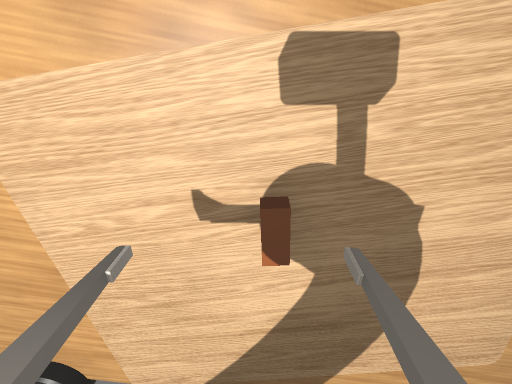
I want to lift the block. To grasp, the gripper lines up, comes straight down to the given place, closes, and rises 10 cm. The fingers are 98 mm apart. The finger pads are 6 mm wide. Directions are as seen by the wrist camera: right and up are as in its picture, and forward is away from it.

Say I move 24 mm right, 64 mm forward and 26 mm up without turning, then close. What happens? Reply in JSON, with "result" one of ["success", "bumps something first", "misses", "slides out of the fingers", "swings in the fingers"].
{"result": "misses"}
